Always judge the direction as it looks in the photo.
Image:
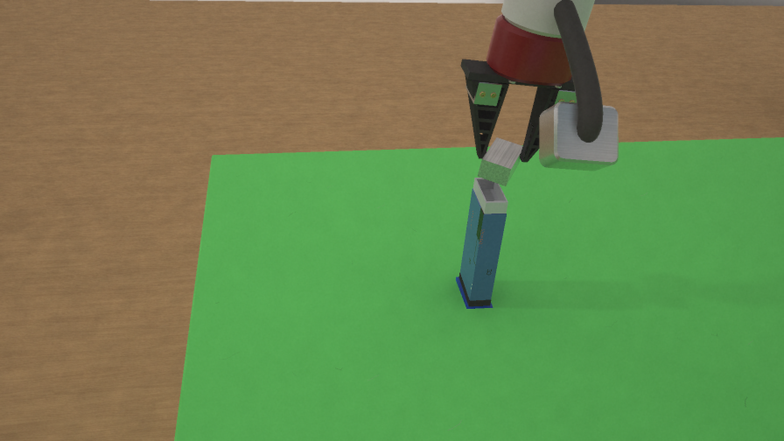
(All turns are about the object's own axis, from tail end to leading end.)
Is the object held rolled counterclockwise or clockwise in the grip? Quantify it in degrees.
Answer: clockwise, 30.4 degrees
